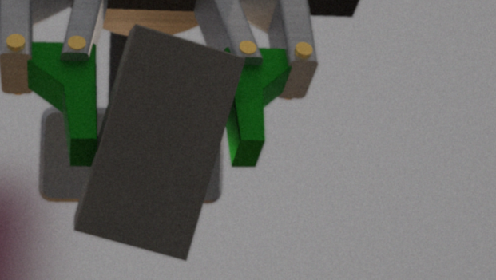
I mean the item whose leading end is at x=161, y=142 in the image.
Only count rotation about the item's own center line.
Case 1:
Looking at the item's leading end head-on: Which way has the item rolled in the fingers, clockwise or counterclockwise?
Clockwise
